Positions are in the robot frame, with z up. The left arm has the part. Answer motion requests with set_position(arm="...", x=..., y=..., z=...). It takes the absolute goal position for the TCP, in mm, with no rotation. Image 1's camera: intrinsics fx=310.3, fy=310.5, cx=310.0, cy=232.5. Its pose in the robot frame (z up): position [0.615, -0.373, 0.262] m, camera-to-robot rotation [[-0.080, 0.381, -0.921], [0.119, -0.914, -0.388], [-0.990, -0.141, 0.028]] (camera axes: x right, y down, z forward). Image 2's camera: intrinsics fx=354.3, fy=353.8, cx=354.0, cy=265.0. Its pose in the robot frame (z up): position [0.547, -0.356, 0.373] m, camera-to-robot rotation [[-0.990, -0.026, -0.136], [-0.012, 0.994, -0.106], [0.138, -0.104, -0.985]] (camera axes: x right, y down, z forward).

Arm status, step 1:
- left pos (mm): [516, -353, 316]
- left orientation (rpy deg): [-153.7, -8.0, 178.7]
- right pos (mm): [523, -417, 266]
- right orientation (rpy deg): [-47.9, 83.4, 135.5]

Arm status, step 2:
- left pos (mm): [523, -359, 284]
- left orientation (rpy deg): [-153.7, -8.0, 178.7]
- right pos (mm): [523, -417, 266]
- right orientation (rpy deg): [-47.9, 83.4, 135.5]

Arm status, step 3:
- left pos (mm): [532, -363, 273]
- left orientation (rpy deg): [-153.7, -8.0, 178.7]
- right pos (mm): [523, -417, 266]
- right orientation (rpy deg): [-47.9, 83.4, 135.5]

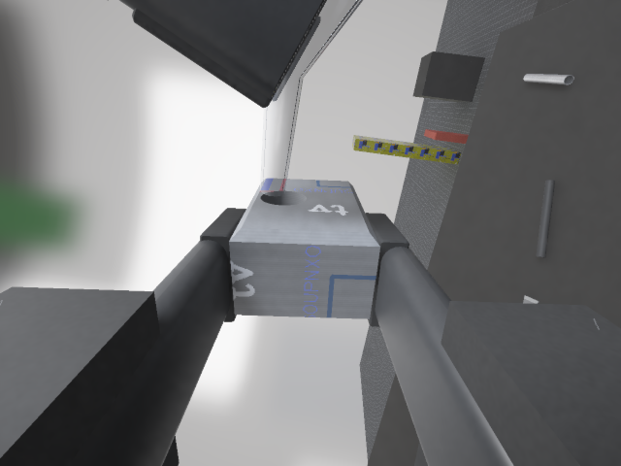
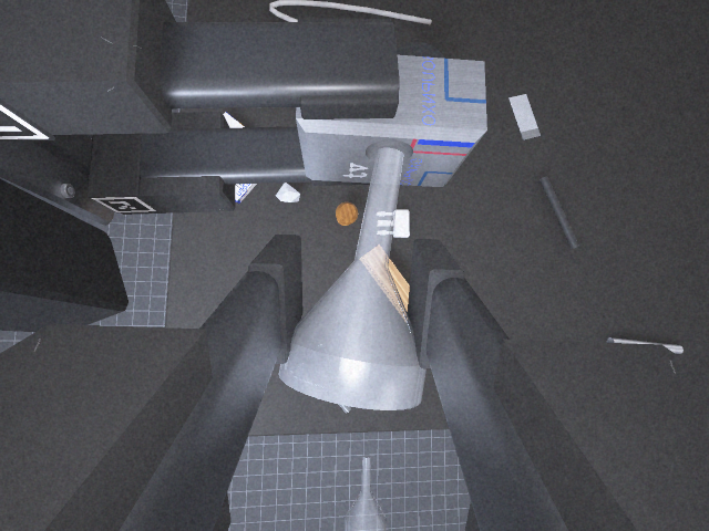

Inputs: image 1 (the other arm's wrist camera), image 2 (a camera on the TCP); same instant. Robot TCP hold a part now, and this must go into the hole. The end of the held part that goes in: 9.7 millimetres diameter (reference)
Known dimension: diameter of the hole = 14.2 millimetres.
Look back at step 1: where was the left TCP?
[516, -353, 316]

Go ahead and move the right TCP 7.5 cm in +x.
set_position(arm="right", x=598, y=-417, z=266)

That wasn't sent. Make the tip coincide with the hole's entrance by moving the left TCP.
set_position(arm="left", x=531, y=-365, z=269)

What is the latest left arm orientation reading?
[-153.7, -8.0, 178.7]
